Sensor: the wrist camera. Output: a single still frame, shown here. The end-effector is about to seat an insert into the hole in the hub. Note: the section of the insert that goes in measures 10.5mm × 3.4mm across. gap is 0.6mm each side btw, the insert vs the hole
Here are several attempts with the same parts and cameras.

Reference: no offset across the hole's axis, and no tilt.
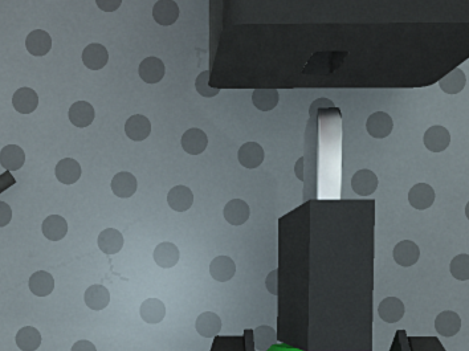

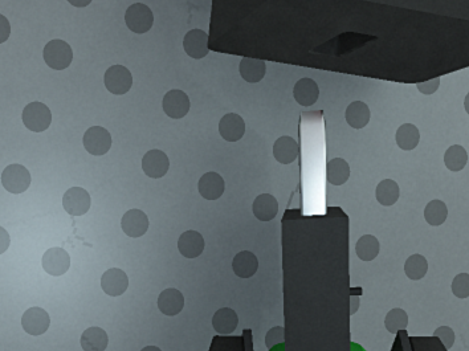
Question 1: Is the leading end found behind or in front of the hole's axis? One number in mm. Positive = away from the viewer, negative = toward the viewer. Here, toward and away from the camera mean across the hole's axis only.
-1.1
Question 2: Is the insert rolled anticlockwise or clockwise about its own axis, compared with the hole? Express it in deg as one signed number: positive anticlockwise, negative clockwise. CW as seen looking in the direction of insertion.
24
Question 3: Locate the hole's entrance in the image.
x=341, y=45

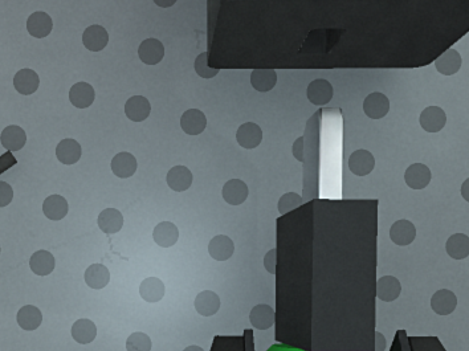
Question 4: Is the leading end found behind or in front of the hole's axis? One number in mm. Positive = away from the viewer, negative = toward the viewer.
-1.7
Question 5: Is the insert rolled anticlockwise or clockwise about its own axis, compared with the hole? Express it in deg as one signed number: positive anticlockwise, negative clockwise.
-2
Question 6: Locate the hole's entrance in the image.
x=320, y=42

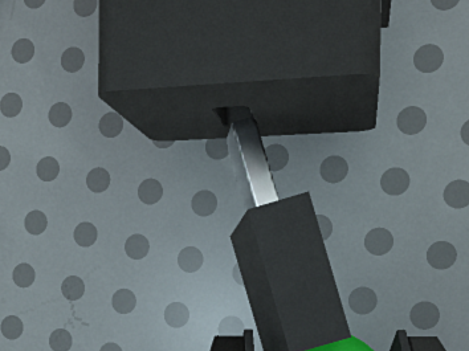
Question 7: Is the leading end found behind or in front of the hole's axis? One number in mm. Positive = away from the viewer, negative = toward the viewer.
2.4
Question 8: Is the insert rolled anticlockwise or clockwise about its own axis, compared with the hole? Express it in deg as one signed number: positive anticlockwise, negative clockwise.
-14
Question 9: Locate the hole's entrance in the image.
x=235, y=117

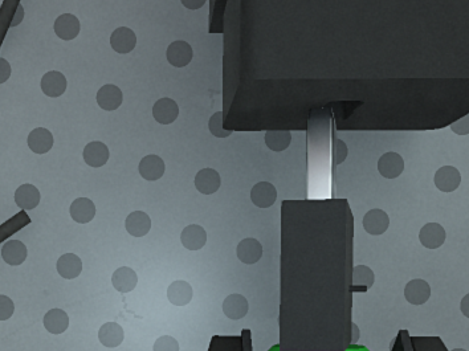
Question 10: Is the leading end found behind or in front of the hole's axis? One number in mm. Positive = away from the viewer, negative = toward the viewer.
-1.6
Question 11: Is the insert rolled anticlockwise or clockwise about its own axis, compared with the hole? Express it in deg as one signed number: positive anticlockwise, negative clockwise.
15
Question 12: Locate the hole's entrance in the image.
x=337, y=111

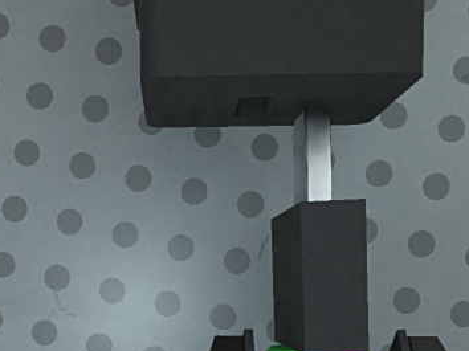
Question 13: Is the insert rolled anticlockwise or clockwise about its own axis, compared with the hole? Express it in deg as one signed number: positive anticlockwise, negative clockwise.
-1
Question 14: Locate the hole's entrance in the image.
x=253, y=107

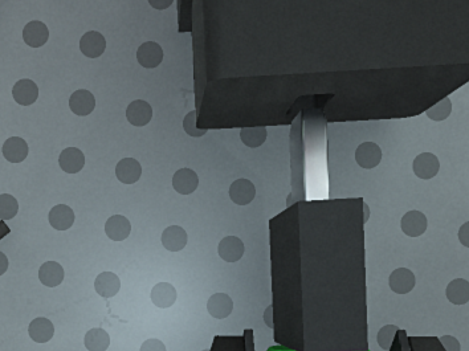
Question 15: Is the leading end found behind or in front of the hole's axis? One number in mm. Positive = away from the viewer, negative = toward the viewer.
-0.4
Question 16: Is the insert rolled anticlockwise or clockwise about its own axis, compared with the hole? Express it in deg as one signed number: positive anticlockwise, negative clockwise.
0
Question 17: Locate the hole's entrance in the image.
x=309, y=104

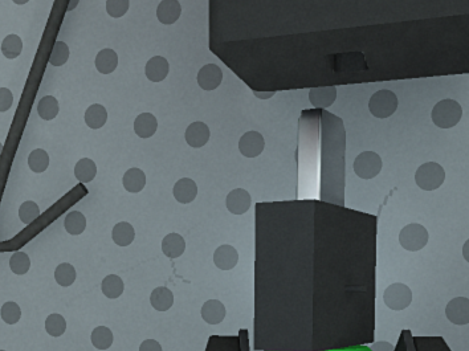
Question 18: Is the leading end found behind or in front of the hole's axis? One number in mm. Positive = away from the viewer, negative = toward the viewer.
2.3
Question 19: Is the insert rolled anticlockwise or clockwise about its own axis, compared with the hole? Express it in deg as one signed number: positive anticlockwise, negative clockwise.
13
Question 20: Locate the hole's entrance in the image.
x=347, y=63
